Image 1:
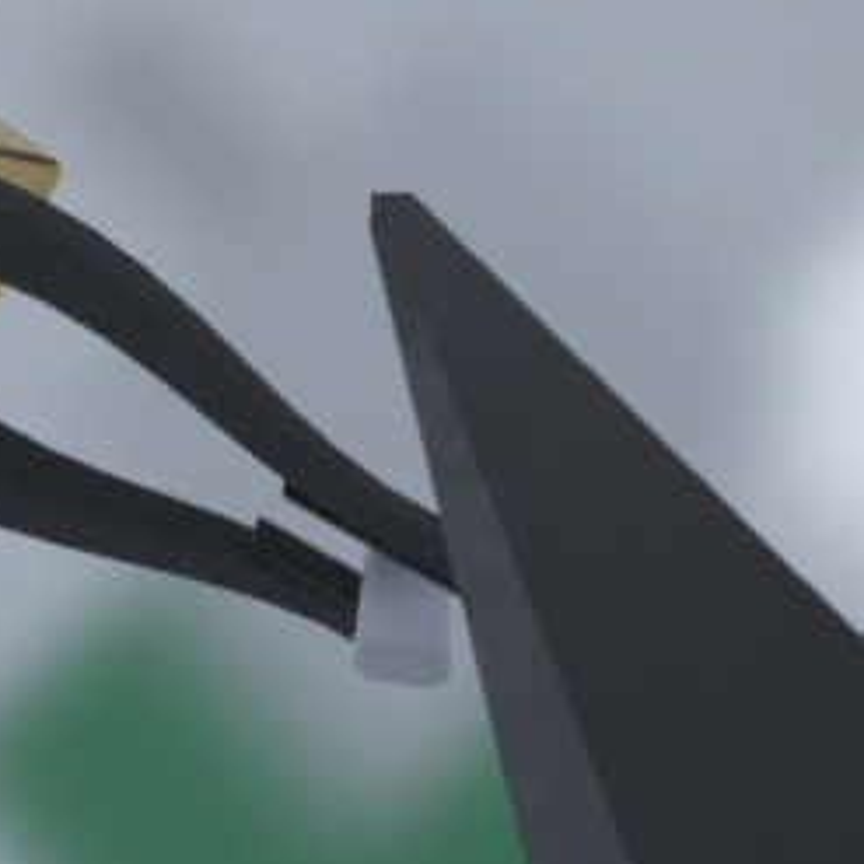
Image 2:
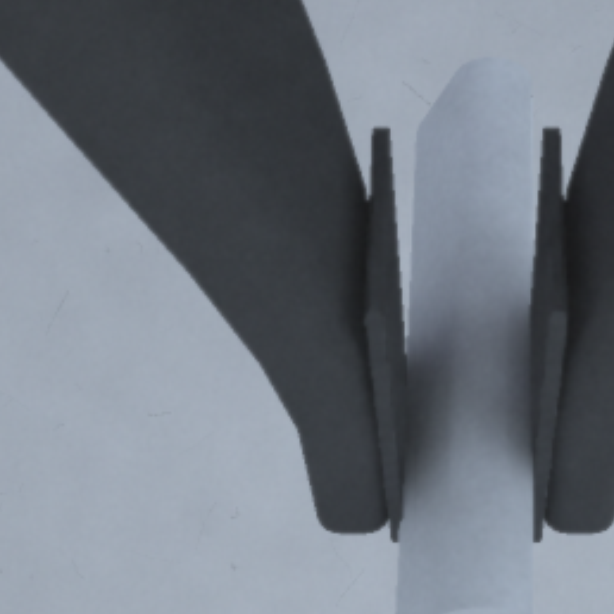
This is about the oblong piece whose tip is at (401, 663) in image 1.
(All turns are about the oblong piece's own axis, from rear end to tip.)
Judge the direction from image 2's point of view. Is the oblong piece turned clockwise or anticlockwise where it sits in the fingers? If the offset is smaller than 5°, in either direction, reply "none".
clockwise
